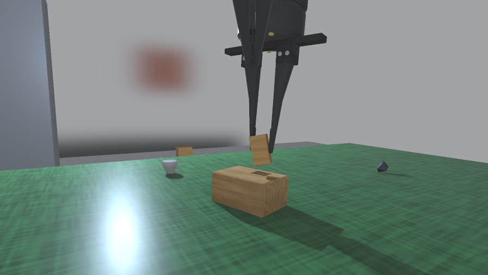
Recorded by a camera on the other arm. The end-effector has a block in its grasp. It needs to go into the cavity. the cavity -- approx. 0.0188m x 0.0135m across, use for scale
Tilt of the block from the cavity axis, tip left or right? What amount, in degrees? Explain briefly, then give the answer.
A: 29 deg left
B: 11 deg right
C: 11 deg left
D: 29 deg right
Tip at [263, 164]
30 mm back along its center line: [258, 135]
If it were straight, that would be at [263, 135]
The difference has a component of 5.7 px left
At about 0.98 px/mm, that's 5.7 / 0.98 = 5.8 mm
Its rear end leans asin(5.8 / 30) = 11° that way, so its tip points right
Answer: B
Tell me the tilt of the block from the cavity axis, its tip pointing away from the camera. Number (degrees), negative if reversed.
-5
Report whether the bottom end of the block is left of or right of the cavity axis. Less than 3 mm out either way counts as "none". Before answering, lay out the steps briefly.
Tip at [263, 164], cavity at [261, 173]
Gap along the axis ≈ 10.3 mm
Pushed straight in, it lands at [262, 174]
Its miss has a component of 1.7 px right
Scale that way ≈ 0.96 px/mm
Offset = 1.7 / 0.96 = 1.8 mm
Answer: none
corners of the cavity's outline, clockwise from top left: [250, 173], [258, 170], [272, 173], [264, 176]
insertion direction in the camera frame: [-0.02, 0.99, 0.14]
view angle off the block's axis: 83 deg
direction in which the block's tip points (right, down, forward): [0.17, 0.98, 0.05]
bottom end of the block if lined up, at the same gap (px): [261, 163]
